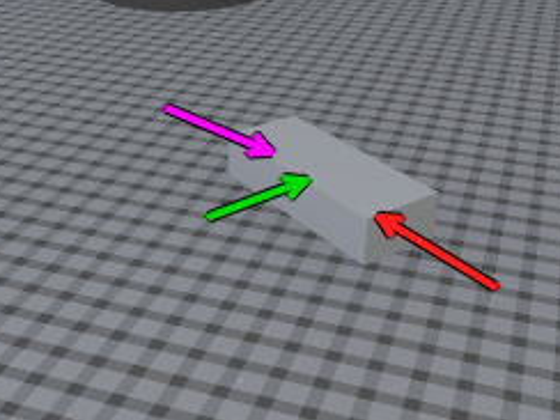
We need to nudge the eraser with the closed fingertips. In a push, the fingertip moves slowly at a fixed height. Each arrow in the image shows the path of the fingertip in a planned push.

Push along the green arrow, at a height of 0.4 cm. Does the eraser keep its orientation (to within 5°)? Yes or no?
No
